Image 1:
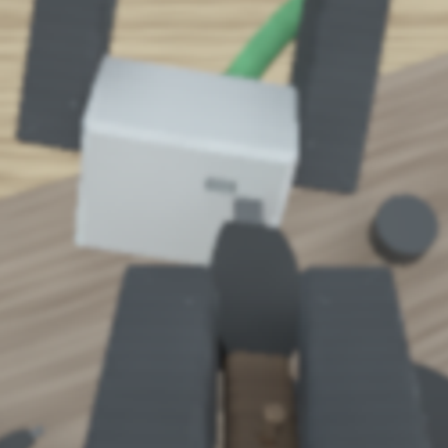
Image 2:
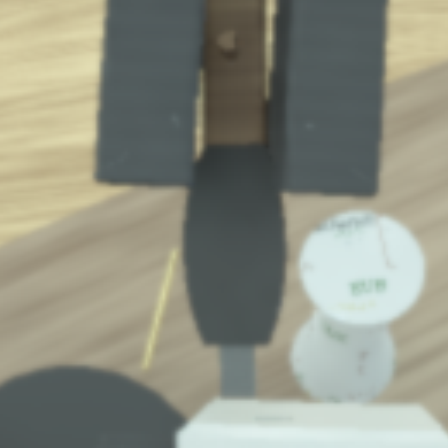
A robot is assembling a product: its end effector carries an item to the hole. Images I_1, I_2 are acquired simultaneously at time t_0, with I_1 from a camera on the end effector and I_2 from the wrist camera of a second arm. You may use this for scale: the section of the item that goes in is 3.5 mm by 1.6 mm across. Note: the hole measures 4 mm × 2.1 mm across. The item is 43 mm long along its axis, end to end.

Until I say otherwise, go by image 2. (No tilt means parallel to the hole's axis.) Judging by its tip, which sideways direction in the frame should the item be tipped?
Left
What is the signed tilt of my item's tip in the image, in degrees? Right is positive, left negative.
3°
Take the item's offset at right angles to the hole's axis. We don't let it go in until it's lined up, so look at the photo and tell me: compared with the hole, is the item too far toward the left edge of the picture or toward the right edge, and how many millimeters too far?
Toward the left edge, 3.5 mm
